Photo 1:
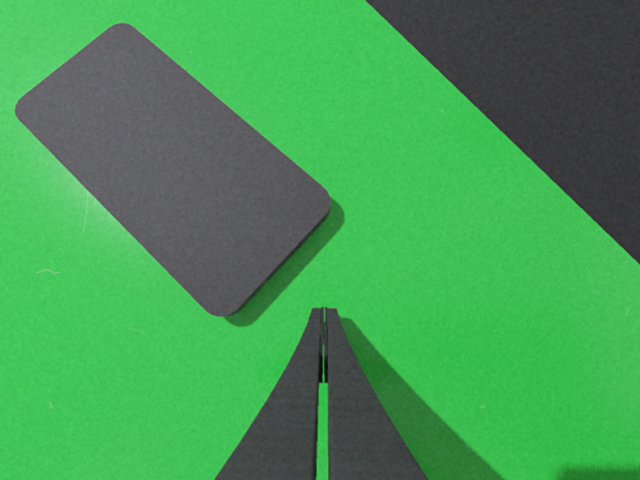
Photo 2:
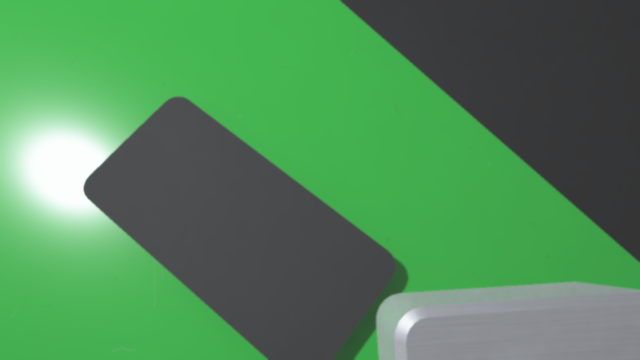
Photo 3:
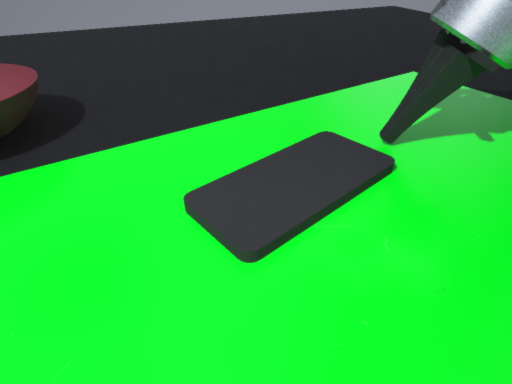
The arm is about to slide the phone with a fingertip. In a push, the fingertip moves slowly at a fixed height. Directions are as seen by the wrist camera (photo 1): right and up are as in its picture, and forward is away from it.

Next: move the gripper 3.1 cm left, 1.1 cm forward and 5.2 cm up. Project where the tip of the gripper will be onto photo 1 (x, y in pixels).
(256, 200)

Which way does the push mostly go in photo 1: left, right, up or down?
up

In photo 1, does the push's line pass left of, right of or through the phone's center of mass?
Right of it

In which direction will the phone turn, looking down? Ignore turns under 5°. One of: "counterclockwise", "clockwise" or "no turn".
counterclockwise
